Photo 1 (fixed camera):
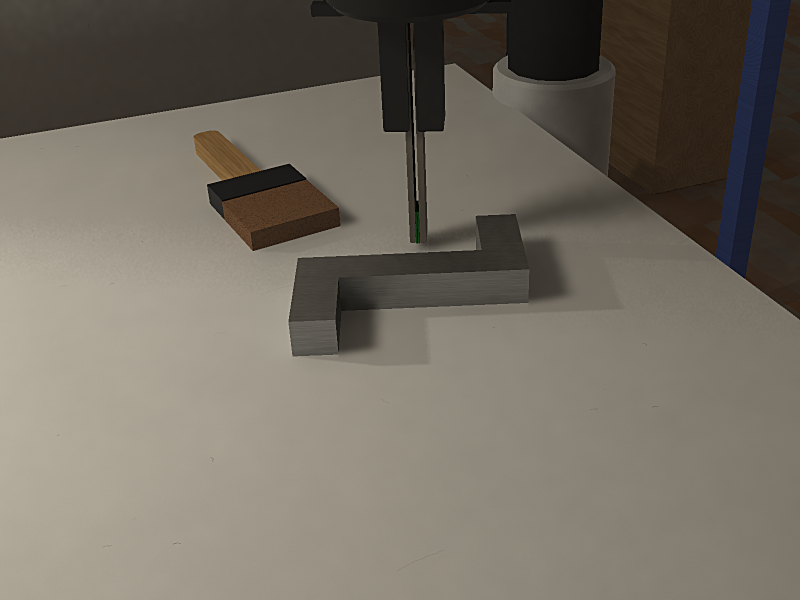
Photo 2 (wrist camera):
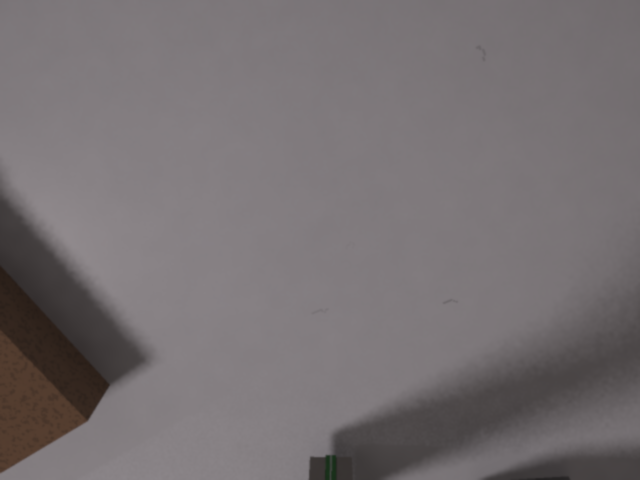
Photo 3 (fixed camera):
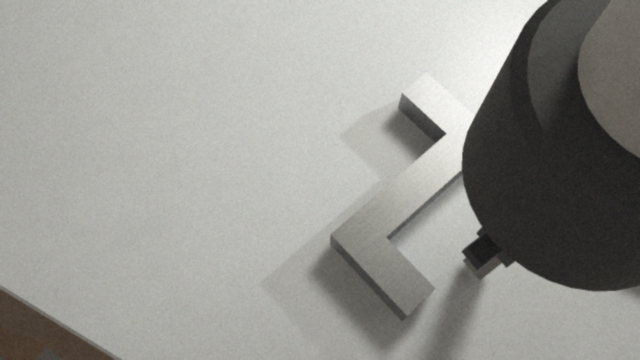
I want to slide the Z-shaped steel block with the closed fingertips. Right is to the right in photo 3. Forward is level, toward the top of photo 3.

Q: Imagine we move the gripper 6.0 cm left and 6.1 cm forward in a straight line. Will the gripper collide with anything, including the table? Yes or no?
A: Yes
